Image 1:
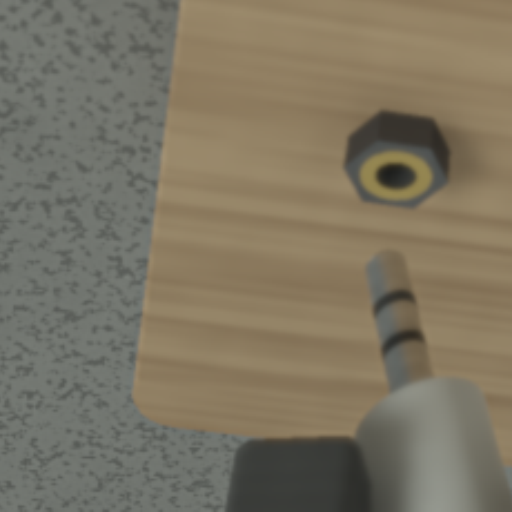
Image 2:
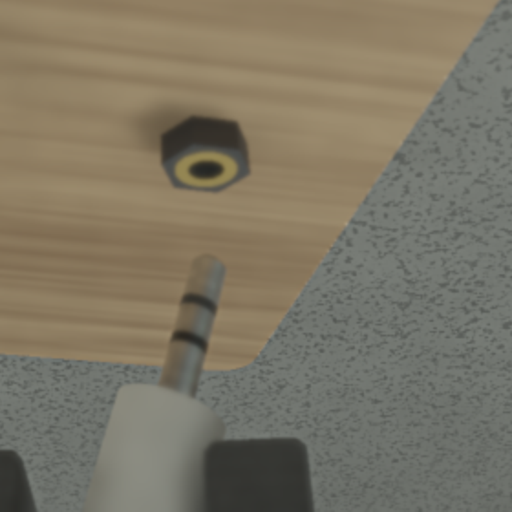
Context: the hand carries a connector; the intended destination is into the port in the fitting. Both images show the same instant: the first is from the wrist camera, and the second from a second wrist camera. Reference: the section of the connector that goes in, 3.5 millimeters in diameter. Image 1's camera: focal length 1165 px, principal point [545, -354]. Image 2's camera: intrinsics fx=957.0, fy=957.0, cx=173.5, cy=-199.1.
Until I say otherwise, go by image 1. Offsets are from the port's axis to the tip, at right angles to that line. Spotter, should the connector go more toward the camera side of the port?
No
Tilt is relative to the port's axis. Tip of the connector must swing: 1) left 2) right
2
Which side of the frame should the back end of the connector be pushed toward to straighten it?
Left
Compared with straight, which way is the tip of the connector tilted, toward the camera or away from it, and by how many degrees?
Away from the camera, 3°
